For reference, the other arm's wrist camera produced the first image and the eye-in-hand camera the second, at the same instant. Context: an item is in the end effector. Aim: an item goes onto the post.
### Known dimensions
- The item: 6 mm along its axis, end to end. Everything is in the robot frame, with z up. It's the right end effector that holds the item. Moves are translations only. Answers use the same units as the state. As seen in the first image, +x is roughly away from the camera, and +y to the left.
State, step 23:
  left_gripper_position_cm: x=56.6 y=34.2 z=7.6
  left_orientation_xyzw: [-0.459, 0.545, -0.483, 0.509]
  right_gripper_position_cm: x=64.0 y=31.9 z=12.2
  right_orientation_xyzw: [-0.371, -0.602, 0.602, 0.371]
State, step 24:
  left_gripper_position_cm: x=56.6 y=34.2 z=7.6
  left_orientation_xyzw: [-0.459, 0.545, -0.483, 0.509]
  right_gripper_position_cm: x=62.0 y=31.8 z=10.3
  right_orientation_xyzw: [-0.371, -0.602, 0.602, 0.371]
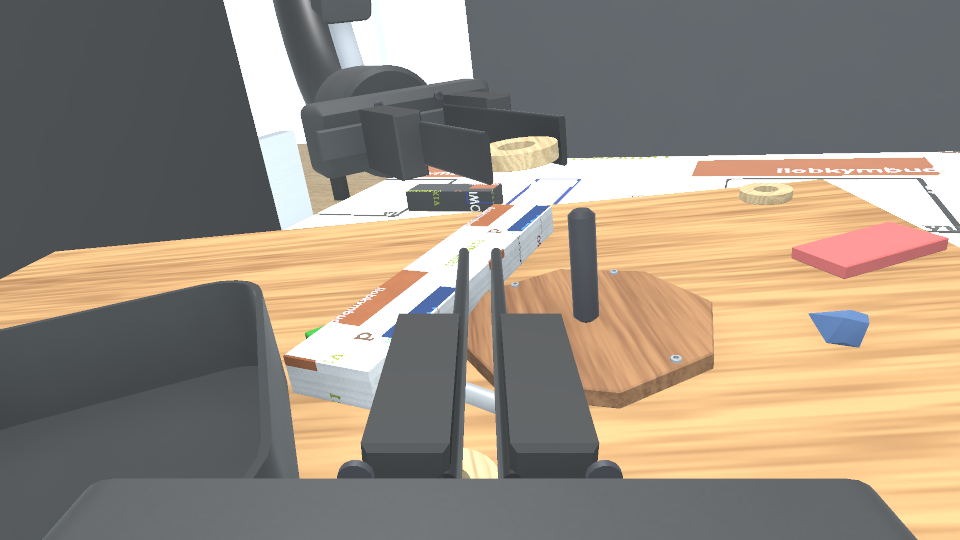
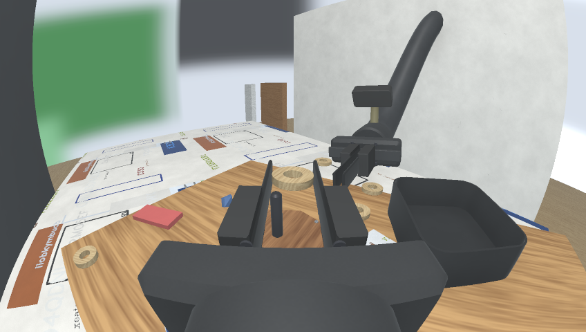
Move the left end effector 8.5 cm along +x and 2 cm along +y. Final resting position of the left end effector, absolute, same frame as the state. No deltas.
x=65.1 y=36.2 z=7.6
